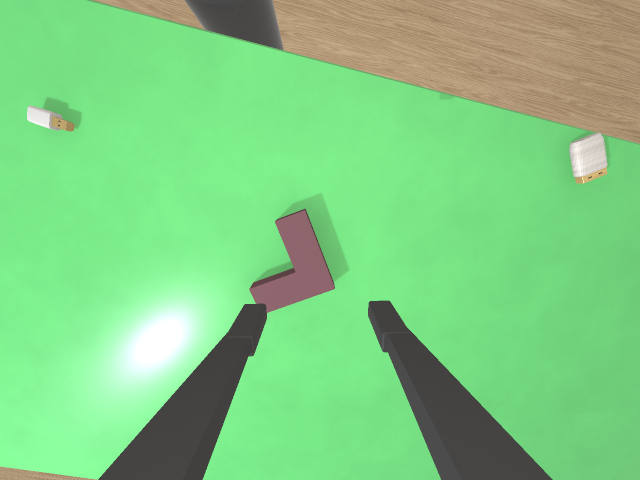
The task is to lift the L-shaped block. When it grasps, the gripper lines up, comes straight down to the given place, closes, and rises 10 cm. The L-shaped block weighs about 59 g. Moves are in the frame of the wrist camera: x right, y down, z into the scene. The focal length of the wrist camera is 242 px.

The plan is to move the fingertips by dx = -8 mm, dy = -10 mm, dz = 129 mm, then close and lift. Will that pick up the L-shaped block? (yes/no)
yes

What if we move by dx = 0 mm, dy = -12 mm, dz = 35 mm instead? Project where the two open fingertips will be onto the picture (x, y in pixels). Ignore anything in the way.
(279, 274) and (356, 272)

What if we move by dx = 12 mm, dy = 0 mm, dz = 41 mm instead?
(300, 292) and (374, 290)
